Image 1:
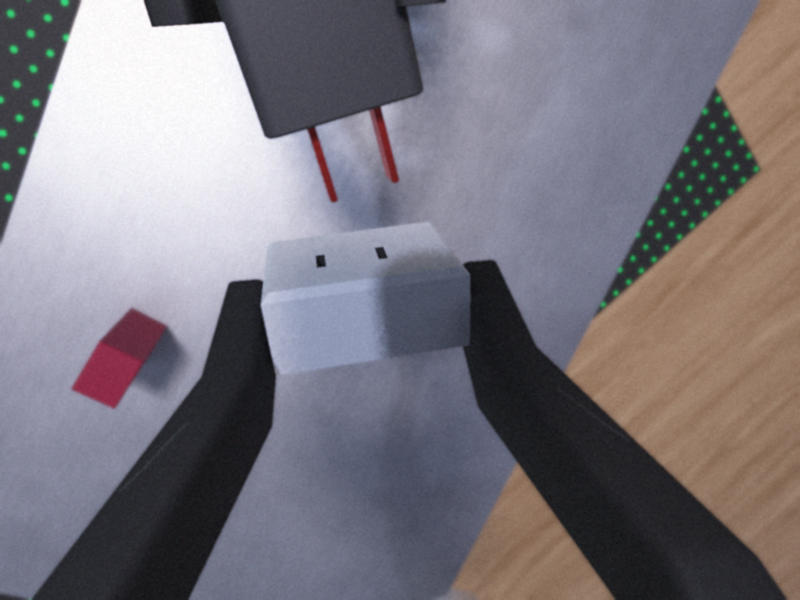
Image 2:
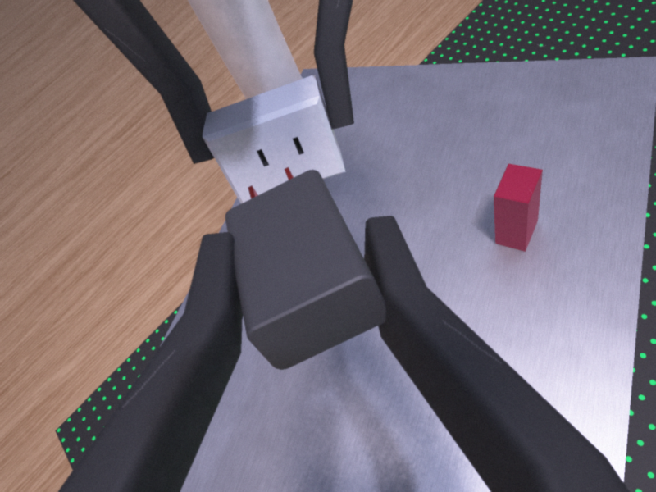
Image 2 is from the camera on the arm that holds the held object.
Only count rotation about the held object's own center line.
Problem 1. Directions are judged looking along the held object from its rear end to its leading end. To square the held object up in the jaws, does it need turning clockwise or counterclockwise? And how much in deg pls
clockwise, 19 degrees
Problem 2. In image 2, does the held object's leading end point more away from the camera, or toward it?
away
